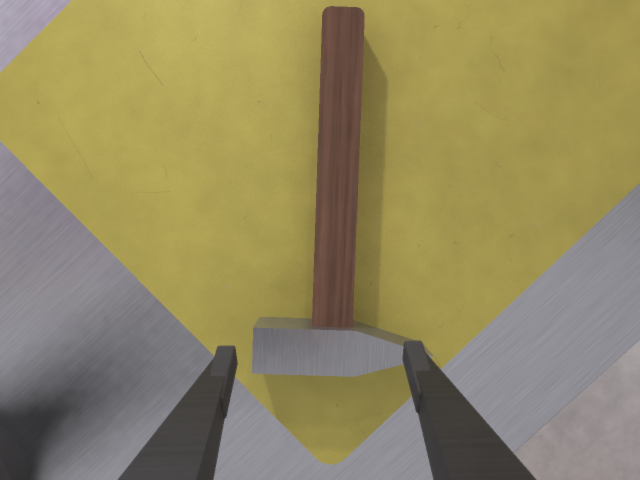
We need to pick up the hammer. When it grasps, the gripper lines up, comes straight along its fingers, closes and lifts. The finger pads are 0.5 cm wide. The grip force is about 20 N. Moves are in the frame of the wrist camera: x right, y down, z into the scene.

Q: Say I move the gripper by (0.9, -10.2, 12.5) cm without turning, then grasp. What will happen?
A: The fingers miss it, and close on air.

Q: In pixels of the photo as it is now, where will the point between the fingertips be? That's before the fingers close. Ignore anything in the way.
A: (334, 125)

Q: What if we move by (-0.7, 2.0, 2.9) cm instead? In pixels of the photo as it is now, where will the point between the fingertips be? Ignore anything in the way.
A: (302, 387)

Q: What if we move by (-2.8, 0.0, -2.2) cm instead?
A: (208, 375)
